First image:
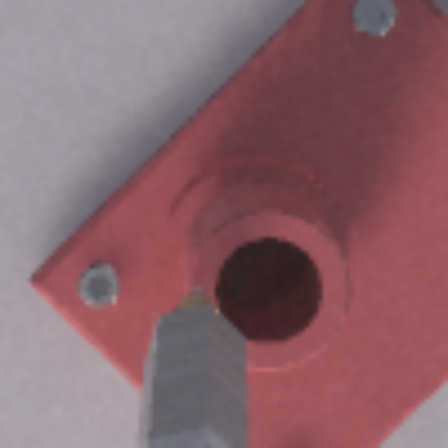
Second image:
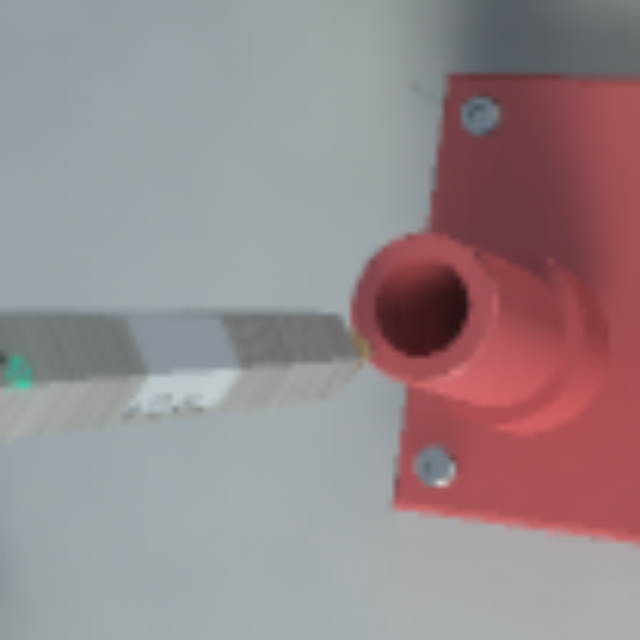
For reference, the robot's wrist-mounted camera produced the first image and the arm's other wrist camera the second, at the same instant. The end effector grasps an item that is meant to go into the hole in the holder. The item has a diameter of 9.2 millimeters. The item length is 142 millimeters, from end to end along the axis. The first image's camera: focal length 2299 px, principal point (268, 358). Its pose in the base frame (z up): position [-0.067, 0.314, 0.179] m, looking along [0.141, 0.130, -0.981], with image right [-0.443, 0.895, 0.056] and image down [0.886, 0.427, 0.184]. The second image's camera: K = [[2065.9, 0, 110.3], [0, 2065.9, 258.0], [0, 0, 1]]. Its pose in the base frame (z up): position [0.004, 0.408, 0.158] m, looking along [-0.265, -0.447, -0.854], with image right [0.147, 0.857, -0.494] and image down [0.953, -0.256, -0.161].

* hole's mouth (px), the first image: (269, 290)
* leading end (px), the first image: (197, 292)
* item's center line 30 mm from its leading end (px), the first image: (193, 404)
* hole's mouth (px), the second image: (421, 307)
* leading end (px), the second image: (371, 350)
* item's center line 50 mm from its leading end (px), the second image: (172, 363)
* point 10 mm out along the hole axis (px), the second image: (383, 292)
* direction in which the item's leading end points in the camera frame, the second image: [0.43, 0.02, 0.90]
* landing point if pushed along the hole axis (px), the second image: (372, 350)
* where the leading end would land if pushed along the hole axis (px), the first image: (197, 292)

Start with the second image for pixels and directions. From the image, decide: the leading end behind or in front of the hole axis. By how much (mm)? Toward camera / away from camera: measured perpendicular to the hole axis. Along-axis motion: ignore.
behind, 3.5 mm

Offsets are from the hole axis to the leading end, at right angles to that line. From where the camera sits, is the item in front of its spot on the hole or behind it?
behind

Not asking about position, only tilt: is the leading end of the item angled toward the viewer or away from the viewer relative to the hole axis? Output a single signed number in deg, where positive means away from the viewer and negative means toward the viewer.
7

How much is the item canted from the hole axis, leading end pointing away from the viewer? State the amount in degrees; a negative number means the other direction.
7

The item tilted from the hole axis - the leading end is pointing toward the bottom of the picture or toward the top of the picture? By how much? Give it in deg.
up, 6 deg

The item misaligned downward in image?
Yes

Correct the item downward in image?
No

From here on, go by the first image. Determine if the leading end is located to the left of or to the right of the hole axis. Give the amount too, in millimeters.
left, 6.8 mm

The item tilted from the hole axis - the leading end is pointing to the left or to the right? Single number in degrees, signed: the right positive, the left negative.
2

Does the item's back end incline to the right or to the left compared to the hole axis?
left
